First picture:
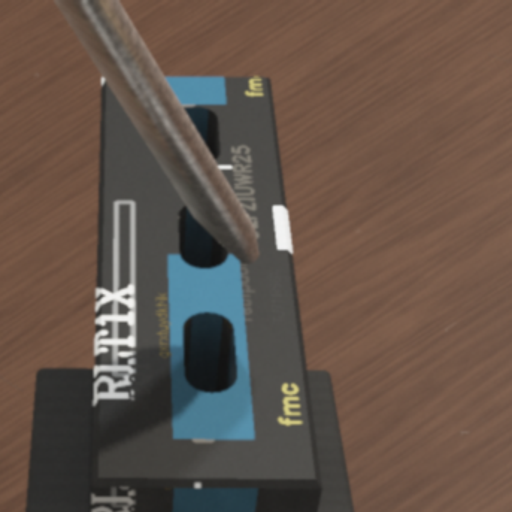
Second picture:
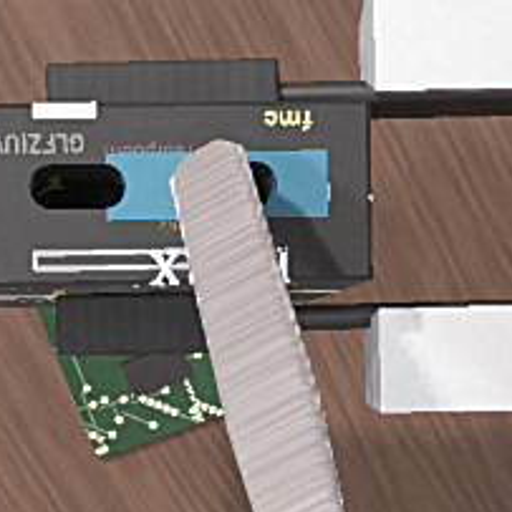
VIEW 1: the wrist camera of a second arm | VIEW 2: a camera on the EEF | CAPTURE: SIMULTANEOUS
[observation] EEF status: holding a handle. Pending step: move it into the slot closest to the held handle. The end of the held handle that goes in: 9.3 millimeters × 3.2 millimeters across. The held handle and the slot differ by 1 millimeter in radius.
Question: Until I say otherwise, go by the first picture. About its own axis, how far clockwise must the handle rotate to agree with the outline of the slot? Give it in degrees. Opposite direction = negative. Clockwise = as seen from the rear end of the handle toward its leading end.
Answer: 29
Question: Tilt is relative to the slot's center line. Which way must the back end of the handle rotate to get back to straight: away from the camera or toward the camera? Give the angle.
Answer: Away from the camera, 6°
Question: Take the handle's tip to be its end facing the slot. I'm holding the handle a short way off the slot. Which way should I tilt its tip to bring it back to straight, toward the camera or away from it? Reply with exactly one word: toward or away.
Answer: toward
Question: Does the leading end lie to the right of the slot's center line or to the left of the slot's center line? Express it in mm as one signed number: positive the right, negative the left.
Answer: 2.0
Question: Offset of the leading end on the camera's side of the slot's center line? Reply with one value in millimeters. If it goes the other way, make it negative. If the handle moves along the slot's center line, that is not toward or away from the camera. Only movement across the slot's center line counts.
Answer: -3.8
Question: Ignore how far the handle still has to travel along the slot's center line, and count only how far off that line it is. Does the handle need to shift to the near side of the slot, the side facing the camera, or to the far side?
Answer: near
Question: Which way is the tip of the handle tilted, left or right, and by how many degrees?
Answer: Right, 28 degrees
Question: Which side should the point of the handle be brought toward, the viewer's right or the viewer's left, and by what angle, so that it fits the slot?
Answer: The viewer's left, 28°
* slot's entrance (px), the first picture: (209, 351)
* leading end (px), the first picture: (239, 248)
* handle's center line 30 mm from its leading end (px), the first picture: (87, 3)
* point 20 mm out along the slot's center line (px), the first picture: (223, 190)
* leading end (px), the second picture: (204, 155)
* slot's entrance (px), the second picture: (229, 184)
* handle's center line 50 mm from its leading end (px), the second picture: (260, 364)
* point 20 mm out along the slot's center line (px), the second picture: (241, 168)
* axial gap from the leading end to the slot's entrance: 10.4 mm
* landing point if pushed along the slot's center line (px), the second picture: (199, 163)
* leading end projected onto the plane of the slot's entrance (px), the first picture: (232, 326)
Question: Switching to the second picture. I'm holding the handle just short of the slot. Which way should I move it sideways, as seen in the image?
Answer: Right.
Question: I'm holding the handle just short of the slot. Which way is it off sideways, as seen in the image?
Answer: Left.
